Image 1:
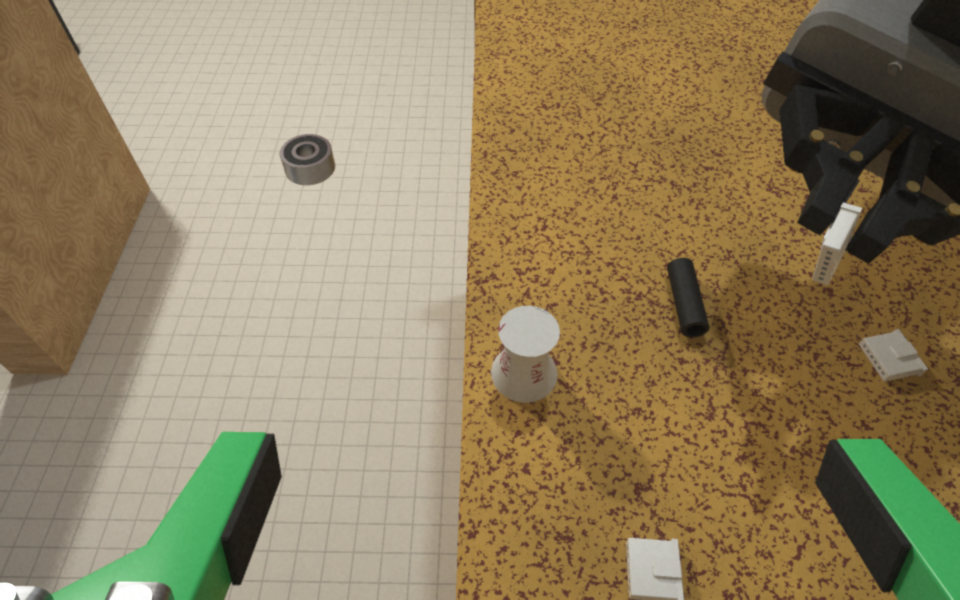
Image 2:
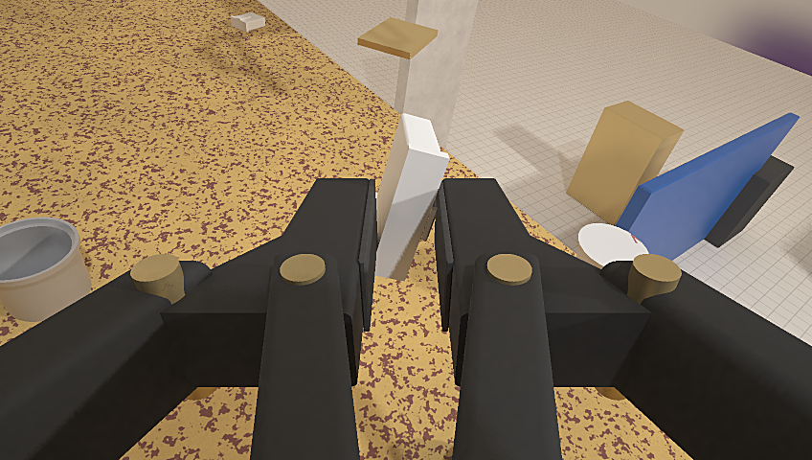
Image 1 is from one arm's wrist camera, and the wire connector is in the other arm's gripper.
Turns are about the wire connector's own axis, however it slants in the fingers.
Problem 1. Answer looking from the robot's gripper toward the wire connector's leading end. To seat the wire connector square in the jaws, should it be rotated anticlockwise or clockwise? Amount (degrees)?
16.6° anticlockwise
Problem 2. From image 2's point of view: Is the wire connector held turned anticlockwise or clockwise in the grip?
clockwise
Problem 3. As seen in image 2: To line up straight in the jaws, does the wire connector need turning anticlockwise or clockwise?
anticlockwise
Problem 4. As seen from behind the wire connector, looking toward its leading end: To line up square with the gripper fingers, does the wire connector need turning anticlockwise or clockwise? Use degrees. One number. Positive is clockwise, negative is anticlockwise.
-16.6
